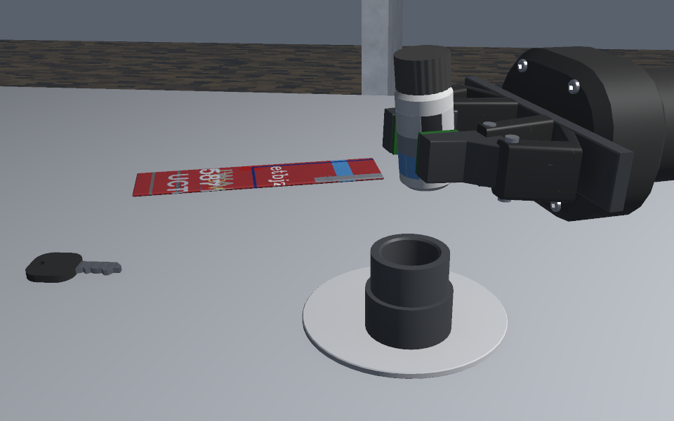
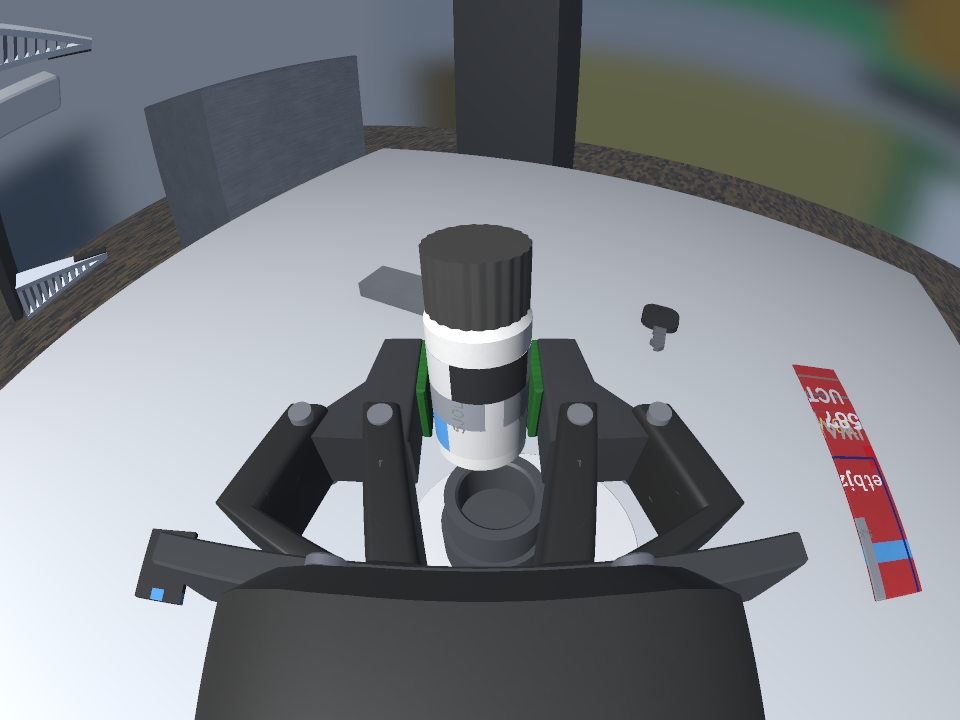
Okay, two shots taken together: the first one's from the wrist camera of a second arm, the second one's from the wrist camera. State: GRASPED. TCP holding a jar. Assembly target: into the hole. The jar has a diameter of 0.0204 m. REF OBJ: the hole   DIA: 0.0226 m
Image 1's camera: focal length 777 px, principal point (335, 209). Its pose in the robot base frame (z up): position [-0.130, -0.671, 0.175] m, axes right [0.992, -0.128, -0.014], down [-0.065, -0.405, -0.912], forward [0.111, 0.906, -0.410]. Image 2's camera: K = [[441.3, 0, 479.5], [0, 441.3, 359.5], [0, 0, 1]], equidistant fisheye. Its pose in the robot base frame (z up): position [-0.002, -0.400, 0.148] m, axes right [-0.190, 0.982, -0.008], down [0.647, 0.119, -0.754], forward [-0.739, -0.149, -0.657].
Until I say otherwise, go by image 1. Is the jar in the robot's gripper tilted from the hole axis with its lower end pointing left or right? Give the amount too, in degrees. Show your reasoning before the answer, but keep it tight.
Lower end at (427, 181)
30 mm back along its center line: (424, 104)
If it were straight, that would be at (430, 102)
The difference has a component of 6.4 px left
At about 2.86 px/mm, that's 6.4 / 2.86 = 2.2 mm
Its top leans asin(2.2 / 30) = 4° that way, so its lower end points right
Final answer: right, 4°
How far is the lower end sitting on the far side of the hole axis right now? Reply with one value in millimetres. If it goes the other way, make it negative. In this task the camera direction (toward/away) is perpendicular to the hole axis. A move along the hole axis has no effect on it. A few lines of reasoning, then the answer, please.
Image 1: lower end at (427, 181), hole at (410, 250)
Image 2: lower end at (481, 442), hole at (496, 493)
Let g be the gap along the axis, d the offset away from image 1's camera, and s the offset to the right in image 1
s ≈ 5.7 mm
In image 1 it looks 25.7 mm out along the axis: 0.89 g + 0.46 d = 25.7
In image 2 it looks -3.9 mm across the axis (right is positive): 0.93 d - 0.36 s = -3.9
Solving: g = 29.9 mm, d = -2.0 mm
Final answer: -2.0
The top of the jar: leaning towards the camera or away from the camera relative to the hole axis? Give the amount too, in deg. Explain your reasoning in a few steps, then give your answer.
If it were straight, the jar would be seen about 68° from end-on
It's seen about 65° from end-on
Its top leans 68 - 65 = 3° towards the camera, so its lower end points away from the camera
Final answer: towards, 3°
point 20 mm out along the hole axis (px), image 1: (411, 203)
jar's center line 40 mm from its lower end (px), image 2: (476, 286)
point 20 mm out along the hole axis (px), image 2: (498, 452)
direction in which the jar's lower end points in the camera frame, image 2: [0.02, 0.81, 0.59]
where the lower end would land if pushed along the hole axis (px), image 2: (482, 506)
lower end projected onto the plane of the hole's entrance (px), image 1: (424, 253)
